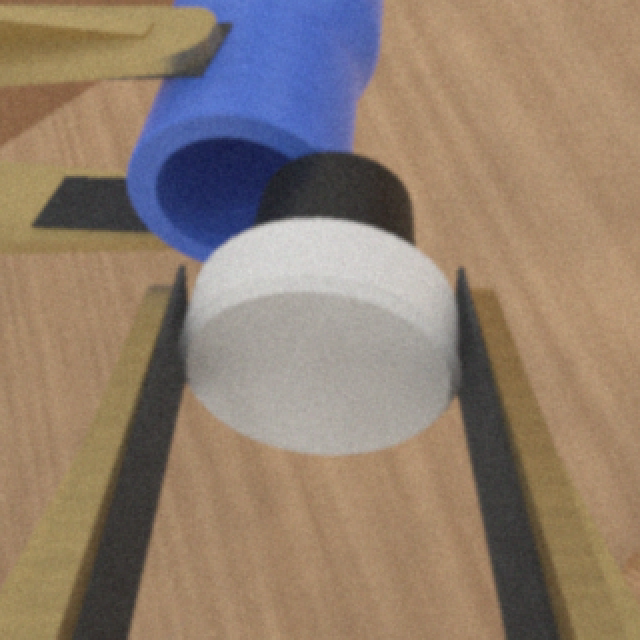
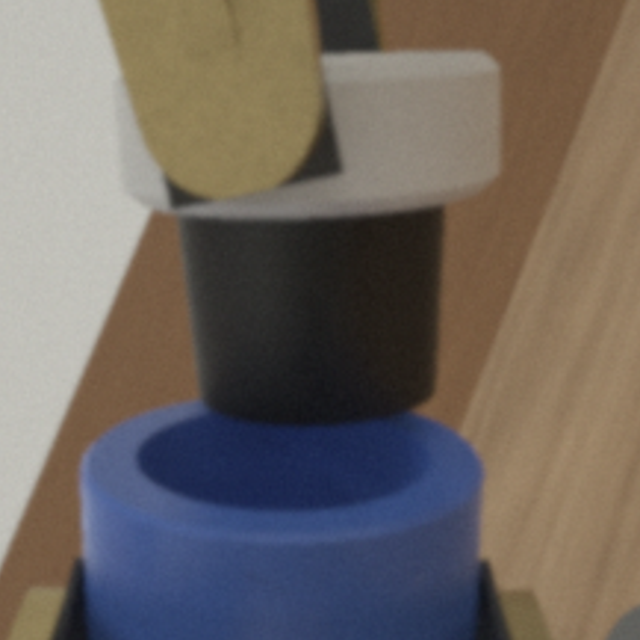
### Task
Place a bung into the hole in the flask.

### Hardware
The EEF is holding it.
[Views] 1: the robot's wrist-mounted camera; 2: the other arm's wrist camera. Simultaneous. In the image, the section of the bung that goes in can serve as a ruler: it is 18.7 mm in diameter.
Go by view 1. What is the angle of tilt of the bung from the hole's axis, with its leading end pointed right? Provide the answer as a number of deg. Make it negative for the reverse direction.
1
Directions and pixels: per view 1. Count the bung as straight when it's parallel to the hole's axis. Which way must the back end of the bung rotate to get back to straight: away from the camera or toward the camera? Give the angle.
Away from the camera, 3°
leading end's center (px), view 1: (336,211)
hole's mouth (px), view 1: (236,200)
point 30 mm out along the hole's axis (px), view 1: (179,437)
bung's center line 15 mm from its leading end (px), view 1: (325,311)
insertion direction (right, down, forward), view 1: [0.07, -0.66, 0.75]
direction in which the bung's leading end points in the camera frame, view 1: [0.07, -0.62, 0.78]
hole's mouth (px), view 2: (283,452)
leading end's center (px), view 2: (317,388)
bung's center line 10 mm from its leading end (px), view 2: (312,254)
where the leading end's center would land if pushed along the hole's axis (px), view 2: (317,398)
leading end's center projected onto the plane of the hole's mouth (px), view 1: (337,206)
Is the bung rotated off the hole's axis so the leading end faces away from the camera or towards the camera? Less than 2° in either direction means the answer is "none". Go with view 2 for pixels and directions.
none
